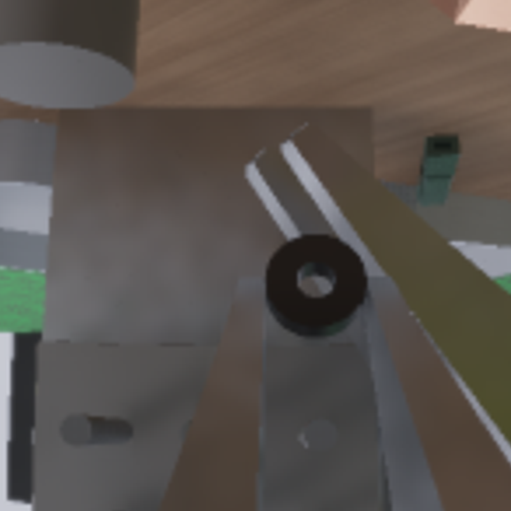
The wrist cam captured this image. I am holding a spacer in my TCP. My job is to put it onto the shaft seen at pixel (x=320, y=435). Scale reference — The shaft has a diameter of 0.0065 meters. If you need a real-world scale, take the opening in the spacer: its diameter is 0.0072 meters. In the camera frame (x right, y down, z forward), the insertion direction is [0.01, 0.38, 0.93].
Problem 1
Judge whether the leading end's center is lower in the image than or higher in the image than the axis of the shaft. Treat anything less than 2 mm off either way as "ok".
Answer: Higher
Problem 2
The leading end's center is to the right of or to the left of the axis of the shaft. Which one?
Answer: Left
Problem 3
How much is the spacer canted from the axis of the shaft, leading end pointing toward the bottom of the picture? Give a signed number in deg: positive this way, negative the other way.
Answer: +13
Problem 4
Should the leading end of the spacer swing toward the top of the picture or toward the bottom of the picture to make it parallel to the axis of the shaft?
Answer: Up
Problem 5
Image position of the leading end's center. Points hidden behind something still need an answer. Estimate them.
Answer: x=315, y=292
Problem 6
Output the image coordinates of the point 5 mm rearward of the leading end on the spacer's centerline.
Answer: x=316, y=282
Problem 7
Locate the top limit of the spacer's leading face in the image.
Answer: x=314, y=248
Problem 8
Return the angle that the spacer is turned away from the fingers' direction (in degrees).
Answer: 48°
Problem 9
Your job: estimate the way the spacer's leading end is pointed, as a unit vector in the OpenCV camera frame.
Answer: [0.01, 0.58, 0.82]
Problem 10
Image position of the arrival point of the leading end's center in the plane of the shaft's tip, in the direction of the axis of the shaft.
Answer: x=314, y=297
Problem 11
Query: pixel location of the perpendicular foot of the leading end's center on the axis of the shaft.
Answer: x=322, y=435
